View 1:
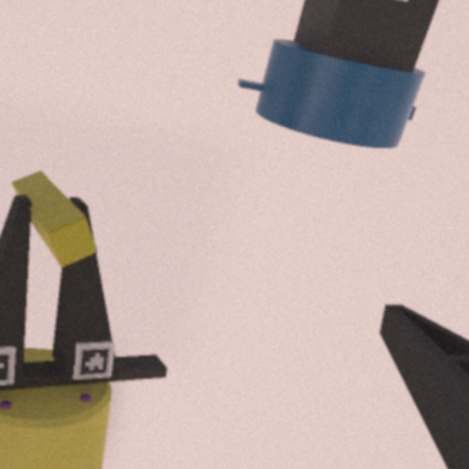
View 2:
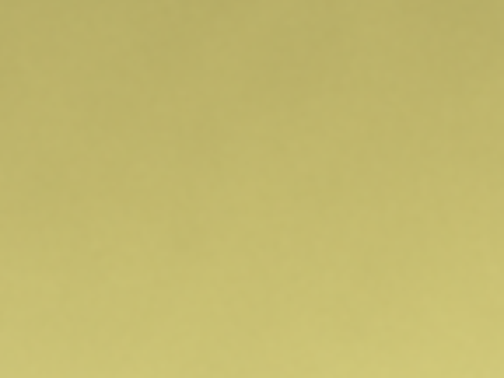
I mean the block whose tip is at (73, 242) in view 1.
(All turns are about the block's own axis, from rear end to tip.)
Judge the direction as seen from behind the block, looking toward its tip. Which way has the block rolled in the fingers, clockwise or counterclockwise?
clockwise
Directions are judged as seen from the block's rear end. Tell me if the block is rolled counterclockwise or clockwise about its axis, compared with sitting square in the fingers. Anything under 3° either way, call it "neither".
clockwise
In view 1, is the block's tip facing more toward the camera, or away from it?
toward
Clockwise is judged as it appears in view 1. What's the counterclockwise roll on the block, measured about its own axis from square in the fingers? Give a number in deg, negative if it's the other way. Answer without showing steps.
25
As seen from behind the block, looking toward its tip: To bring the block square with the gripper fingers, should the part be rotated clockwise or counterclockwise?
counterclockwise
